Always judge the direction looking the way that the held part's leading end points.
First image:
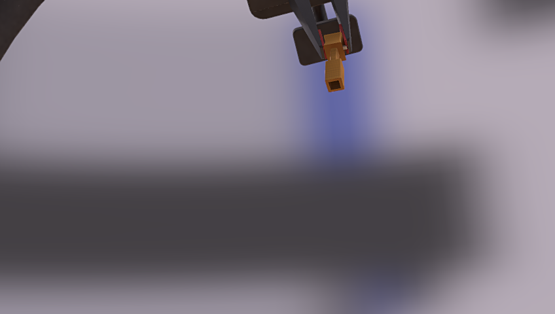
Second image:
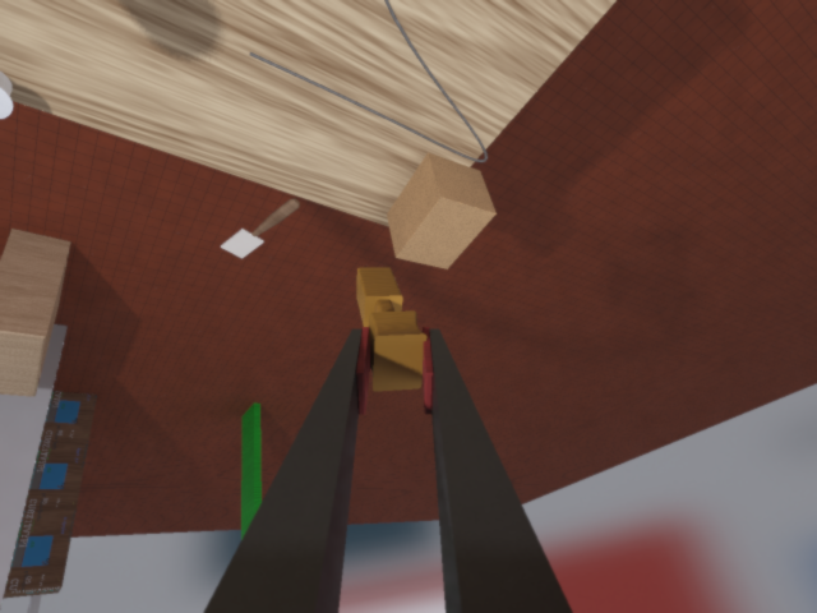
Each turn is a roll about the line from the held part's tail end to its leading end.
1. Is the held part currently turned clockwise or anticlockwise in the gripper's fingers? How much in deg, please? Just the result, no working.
Clockwise, 4°
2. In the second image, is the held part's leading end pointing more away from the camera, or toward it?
Away
